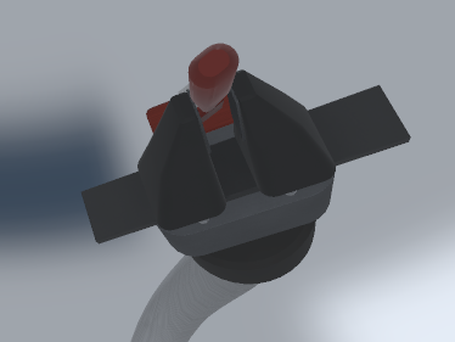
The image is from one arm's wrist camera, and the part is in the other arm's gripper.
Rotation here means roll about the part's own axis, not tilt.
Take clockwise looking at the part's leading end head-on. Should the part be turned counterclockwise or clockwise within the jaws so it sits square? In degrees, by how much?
18.1 deg clockwise
